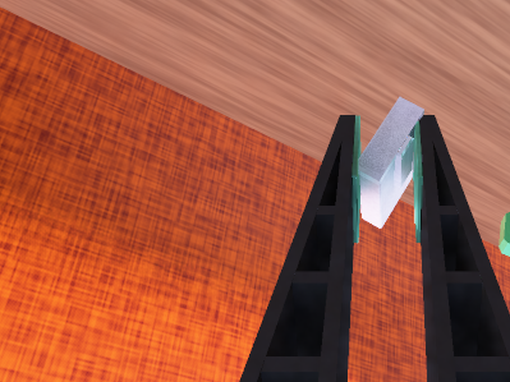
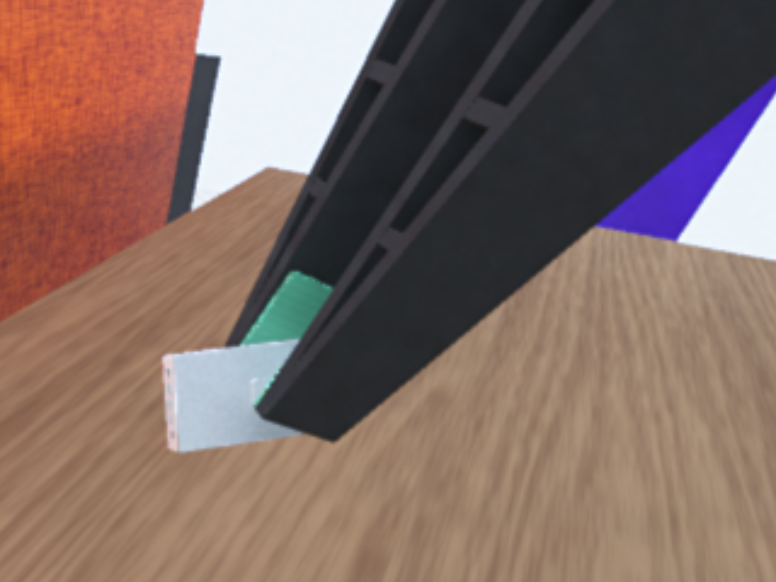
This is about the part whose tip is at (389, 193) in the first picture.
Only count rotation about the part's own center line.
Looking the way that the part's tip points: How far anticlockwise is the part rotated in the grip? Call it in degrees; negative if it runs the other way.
-31
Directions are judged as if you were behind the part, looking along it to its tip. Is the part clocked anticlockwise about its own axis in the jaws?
No
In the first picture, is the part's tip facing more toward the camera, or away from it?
Away
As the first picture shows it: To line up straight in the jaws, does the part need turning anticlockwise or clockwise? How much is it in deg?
31° anticlockwise
